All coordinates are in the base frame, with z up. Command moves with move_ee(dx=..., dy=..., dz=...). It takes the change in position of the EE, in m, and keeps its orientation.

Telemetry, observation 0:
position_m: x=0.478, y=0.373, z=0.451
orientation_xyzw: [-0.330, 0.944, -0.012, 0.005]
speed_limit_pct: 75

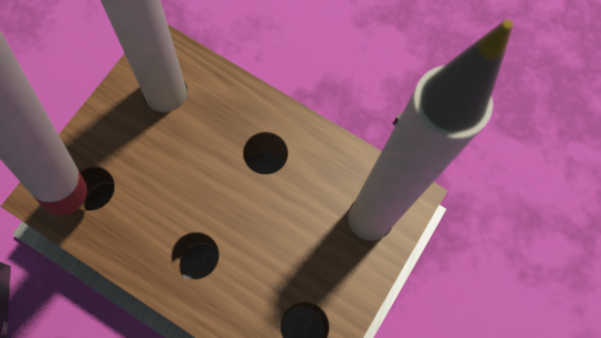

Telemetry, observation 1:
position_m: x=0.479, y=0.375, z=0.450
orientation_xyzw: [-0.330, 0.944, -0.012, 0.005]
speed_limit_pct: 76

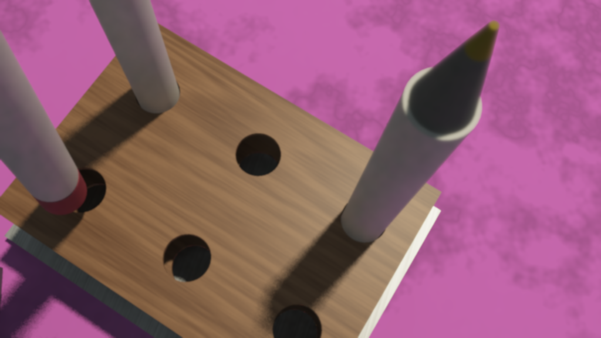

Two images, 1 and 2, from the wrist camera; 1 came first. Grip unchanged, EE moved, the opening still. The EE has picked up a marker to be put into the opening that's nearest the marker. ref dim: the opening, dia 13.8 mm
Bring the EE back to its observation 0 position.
move_ee(dx=-0.001, dy=-0.002, dz=0.001)
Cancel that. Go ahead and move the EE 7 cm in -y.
move_ee(dx=0.000, dy=-0.070, dz=0.000)
